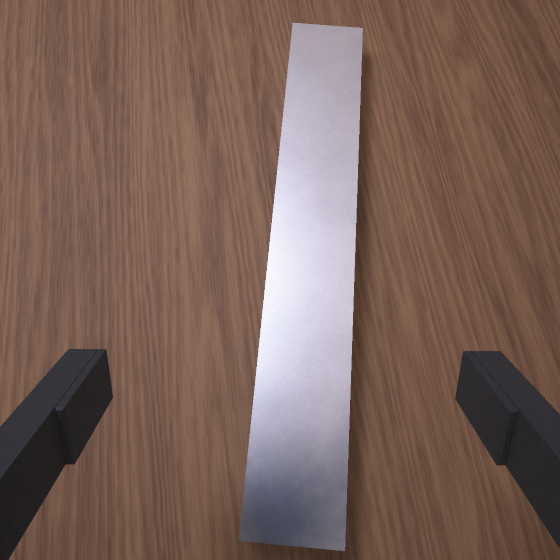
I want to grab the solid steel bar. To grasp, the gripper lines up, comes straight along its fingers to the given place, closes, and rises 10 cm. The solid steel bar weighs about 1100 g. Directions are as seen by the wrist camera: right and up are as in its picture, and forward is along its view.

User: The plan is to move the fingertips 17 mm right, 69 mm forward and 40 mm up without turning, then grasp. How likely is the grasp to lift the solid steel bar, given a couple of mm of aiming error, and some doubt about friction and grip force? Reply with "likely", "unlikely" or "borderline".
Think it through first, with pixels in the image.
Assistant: Open fingertips: [214, 242] and [434, 243]
Their height above the table: 28 mm
Way in: clear.
Between the pads: nothing. They close 10 mm short of it.
Answer: unlikely

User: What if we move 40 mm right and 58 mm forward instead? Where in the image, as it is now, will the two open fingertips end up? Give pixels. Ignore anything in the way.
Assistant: [269, 342] and [503, 343]
